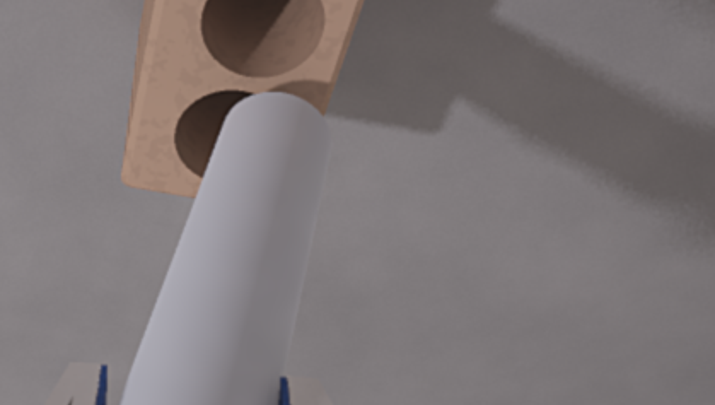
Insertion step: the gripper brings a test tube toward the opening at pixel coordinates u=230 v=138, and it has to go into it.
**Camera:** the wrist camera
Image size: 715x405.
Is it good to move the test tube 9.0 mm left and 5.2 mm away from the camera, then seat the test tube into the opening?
Not yet. Tilt the test tube's rear end 11.3° right and 2.9° away from the camera, pivoting on its leading end. Then make that move, and push it straight in.
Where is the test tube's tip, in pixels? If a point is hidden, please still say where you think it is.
[276, 138]
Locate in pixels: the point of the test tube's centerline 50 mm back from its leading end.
[226, 310]
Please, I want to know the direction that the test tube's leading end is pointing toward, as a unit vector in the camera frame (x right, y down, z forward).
[0.26, -0.60, 0.75]
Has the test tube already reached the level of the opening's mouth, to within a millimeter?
No
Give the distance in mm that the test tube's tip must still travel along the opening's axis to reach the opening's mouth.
8.5 mm
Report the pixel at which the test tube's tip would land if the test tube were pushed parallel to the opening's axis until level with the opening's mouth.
[274, 113]
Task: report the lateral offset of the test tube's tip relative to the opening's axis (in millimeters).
10.4 mm
